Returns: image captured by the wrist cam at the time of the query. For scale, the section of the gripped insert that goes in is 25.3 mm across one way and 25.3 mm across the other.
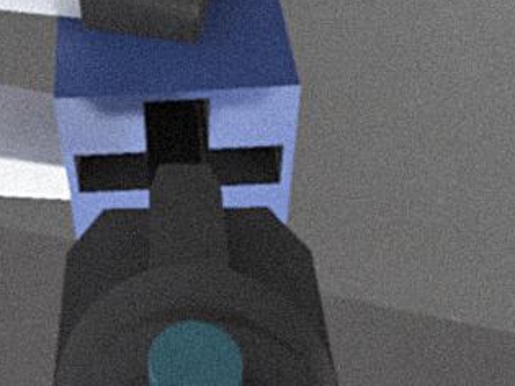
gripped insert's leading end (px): [185, 223]
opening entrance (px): [178, 169]
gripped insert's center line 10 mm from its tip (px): [188, 296]
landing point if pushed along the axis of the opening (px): [178, 145]

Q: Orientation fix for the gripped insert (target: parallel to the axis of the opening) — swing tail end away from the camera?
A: yes

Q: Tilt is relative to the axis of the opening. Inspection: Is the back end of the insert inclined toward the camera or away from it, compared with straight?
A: The back end is inclined 8° toward the camera.

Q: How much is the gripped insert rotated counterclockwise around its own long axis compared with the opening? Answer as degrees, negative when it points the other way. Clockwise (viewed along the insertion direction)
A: 0

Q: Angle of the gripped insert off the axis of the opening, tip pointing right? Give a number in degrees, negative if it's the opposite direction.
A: 2

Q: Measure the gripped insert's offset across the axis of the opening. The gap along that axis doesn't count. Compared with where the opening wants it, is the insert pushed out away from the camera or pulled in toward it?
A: Pulled in

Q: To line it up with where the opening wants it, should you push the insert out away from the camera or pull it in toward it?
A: Push out
